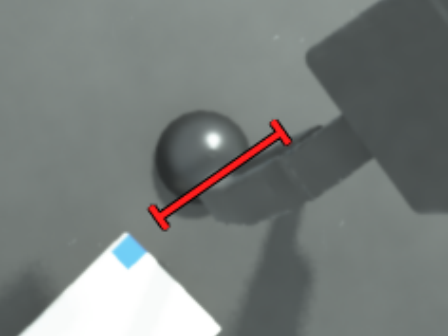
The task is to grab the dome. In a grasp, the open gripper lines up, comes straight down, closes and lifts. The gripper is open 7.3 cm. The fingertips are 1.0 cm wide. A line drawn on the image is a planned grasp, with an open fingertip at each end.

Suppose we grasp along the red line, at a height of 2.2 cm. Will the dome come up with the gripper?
No
